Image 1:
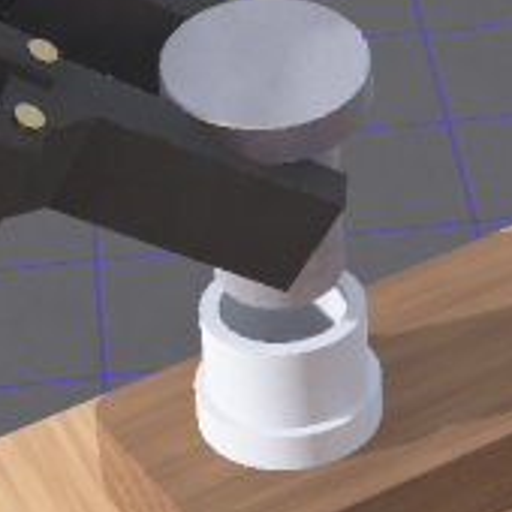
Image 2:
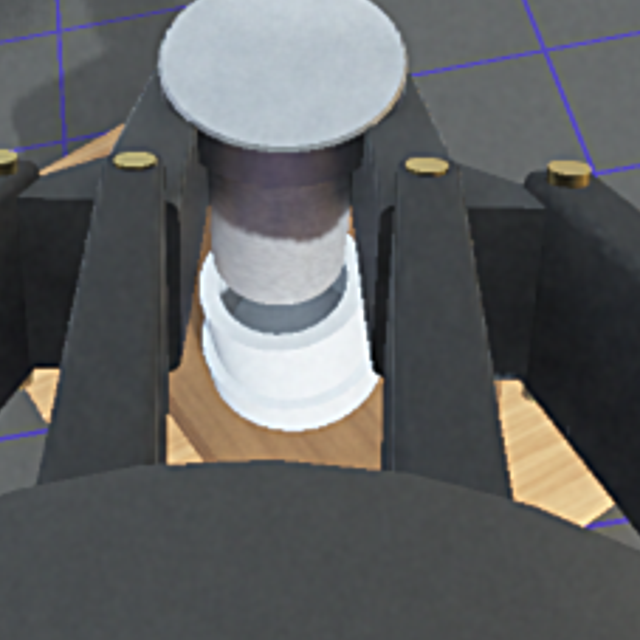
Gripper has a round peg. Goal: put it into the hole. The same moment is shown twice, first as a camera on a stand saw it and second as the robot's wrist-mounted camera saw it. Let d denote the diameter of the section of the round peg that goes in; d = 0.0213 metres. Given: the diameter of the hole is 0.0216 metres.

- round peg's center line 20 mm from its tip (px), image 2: (280, 176)
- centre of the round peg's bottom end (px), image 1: (280, 272)
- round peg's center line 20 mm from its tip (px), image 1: (273, 180)
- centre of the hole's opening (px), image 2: (282, 279)
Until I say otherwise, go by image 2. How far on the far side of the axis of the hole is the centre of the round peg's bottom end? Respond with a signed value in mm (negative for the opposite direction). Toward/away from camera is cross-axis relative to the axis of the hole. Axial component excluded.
0.0
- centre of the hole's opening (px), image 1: (282, 304)
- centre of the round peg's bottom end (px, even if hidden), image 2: (278, 256)
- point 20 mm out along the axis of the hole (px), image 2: (268, 205)
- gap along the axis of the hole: 6.6 mm
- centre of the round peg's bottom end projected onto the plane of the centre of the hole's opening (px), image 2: (282, 279)
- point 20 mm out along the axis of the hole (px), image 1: (275, 205)
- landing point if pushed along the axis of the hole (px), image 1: (282, 304)
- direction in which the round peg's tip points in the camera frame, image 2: [0.02, 0.60, 0.80]
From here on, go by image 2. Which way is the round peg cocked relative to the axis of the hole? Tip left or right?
left
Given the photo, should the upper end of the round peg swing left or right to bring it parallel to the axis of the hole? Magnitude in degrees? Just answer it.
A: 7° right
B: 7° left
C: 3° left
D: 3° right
B
